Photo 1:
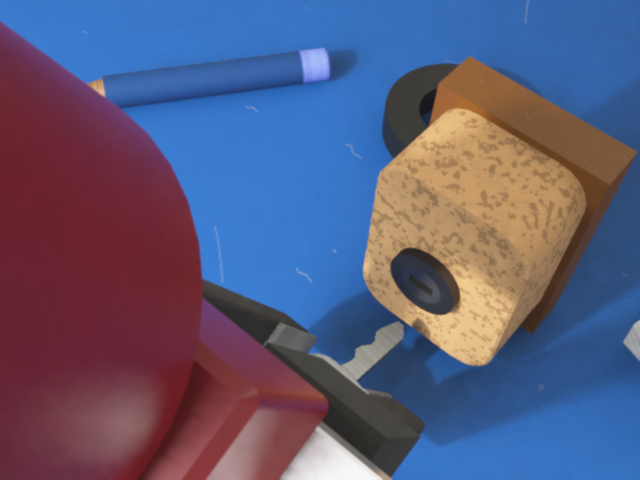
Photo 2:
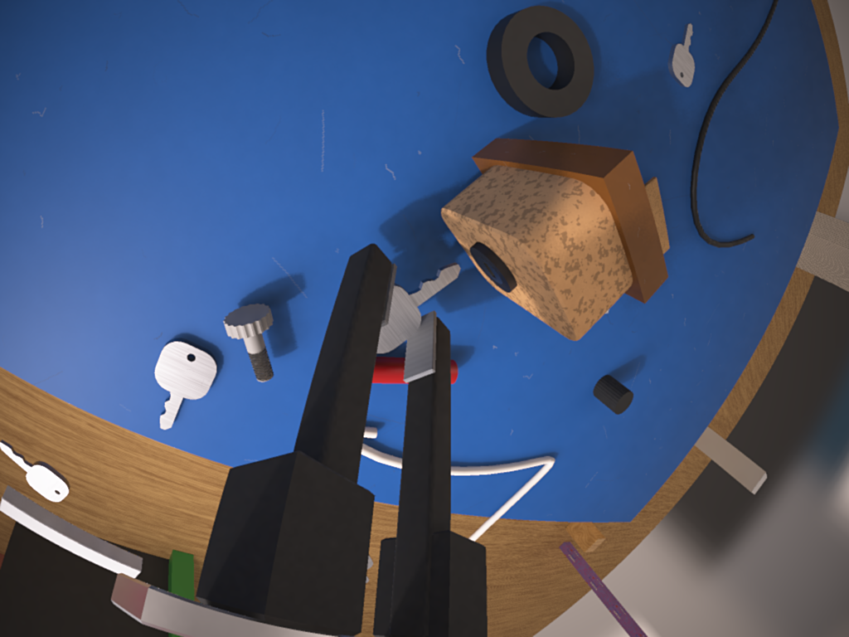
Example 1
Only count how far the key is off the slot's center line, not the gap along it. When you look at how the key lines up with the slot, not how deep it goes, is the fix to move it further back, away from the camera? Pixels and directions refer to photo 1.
No

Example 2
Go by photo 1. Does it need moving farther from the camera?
No.

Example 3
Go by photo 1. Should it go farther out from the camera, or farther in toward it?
Farther in toward the camera, 16.1 mm.

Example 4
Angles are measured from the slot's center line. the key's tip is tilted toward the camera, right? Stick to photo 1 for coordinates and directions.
yes

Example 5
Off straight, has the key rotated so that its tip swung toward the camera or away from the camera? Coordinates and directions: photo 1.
Toward the camera

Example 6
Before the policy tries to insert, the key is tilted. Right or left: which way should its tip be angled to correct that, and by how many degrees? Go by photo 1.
Left, 5 degrees
